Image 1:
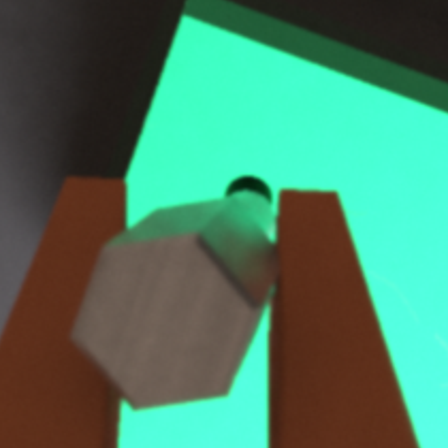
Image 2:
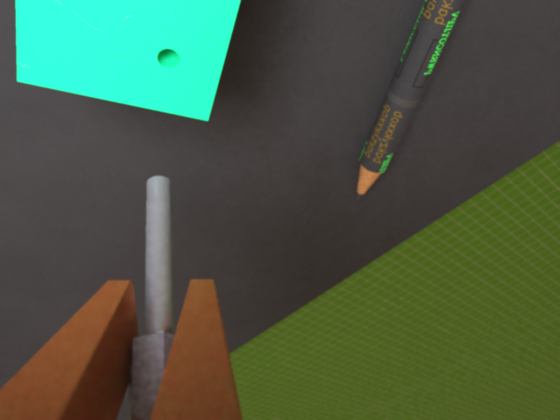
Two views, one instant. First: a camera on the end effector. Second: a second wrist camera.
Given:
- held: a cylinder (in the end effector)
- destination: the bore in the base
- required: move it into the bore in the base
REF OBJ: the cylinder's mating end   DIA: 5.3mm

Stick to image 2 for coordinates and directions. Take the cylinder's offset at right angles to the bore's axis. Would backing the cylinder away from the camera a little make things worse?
Yes
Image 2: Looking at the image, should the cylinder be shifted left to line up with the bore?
Yes
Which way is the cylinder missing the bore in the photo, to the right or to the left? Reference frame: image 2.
It's missing it to the right.
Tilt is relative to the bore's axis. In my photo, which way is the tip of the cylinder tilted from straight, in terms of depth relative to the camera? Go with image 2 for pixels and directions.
Toward the camera
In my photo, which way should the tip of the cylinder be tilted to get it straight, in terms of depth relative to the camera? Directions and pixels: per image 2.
Away from the camera
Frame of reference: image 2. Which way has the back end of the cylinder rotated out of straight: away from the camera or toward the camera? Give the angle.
Away from the camera, 8°
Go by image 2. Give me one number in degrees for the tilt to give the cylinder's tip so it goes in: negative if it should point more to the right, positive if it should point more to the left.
-6°
